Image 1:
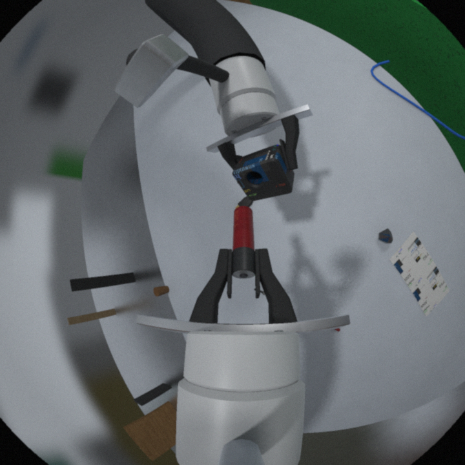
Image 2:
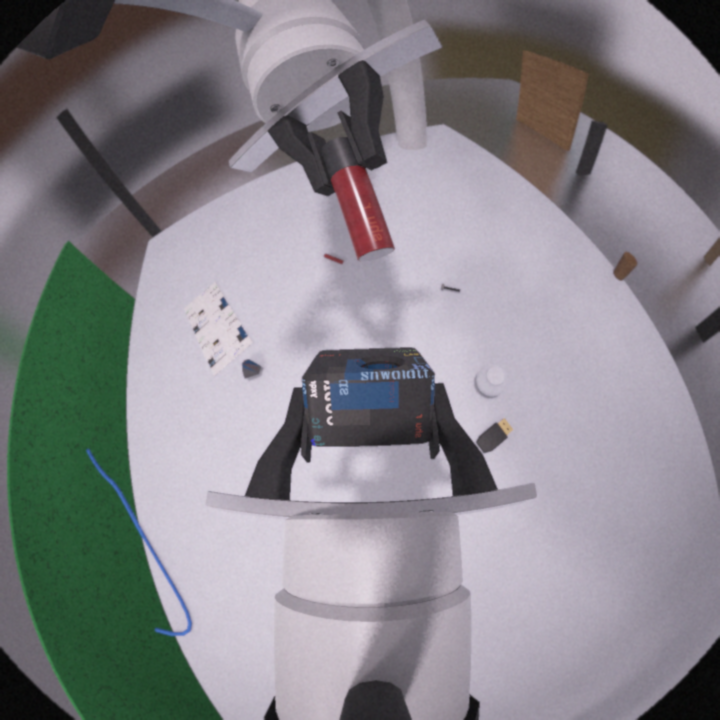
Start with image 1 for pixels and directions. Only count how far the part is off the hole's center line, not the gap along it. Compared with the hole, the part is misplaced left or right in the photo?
Right
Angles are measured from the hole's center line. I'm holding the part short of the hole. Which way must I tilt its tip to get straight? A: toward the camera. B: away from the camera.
A
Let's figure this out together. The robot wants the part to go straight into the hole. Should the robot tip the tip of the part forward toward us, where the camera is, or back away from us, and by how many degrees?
Forward toward us, 5 degrees.
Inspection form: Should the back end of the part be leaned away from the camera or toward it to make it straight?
The back end should be leaned 5° away from the camera.
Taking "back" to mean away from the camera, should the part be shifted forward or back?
forward
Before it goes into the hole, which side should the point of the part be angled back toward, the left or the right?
It should be angled back toward the right.
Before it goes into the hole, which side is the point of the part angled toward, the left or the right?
It's angled toward the left.
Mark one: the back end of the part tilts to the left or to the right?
right
